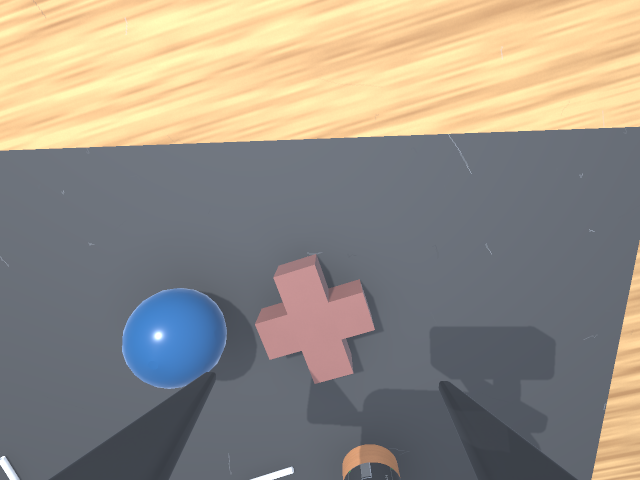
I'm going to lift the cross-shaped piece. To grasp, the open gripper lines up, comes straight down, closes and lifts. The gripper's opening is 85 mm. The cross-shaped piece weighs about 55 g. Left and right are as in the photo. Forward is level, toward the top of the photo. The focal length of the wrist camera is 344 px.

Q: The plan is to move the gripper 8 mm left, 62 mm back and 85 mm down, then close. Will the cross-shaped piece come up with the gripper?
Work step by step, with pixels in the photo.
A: Open fingertips: [251, 376] and [379, 381]
Their height above the table: 8 mm
Way in: clear.
Between the pads: nothing. They close 4 mm to the side of it.
Answer: No
